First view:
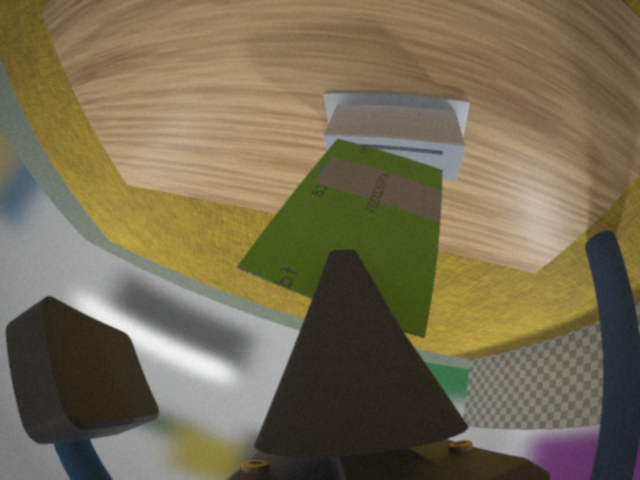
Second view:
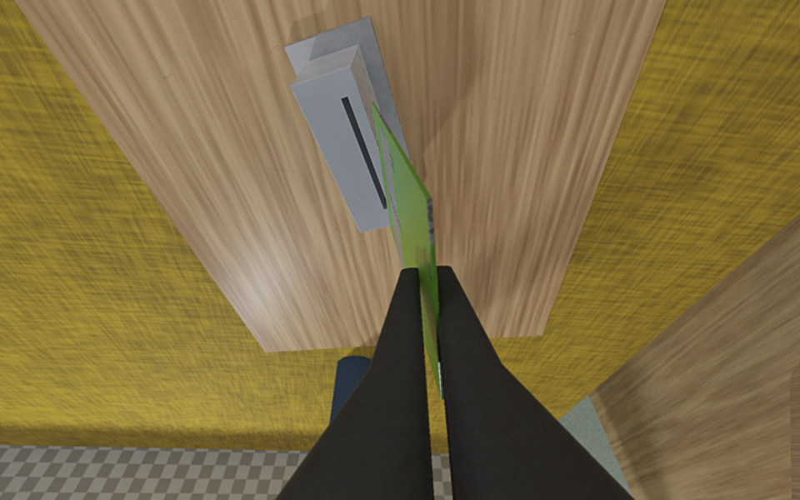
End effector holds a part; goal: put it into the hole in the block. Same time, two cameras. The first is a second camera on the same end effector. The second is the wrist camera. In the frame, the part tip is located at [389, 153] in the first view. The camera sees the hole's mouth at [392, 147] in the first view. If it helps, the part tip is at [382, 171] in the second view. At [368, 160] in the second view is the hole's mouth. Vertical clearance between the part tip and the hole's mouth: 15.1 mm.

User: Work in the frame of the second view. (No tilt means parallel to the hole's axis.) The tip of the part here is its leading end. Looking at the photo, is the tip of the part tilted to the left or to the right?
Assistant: To the left.

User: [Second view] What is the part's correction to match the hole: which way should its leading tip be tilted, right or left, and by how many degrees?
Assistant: Right, 8 degrees
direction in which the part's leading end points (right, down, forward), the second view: [-0.17, -0.54, 0.82]
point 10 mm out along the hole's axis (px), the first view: [391, 159]
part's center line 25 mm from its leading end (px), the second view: [391, 196]
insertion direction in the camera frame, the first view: [0.24, -0.82, 0.52]

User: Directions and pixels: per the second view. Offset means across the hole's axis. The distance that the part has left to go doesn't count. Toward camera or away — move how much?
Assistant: 3 mm away from the camera.

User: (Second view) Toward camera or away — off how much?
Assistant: 3 mm toward the camera.
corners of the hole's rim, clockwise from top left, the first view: [341, 143], [443, 150], [442, 155], [342, 147]
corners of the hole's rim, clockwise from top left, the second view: [340, 98], [347, 96], [389, 208], [383, 209]

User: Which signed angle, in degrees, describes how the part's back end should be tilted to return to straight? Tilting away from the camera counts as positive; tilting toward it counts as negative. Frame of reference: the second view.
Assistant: +10°

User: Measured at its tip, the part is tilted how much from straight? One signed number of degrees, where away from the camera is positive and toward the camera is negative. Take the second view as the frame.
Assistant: +10°
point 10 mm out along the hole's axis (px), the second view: [366, 171]
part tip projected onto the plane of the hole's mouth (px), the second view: [383, 154]
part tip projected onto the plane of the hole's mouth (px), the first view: [391, 136]

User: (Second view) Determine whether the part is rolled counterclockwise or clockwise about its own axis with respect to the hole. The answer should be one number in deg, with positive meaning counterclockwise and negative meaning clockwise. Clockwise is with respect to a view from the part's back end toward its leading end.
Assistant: -10

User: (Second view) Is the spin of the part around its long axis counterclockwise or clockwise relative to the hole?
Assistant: clockwise
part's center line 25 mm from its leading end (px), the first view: [379, 179]

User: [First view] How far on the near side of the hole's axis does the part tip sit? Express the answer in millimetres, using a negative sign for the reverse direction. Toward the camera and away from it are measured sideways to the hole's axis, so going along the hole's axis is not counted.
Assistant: +8

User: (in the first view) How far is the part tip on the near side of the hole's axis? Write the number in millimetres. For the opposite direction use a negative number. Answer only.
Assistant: +8

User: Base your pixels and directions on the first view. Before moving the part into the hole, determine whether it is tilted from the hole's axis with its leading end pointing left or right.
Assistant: right
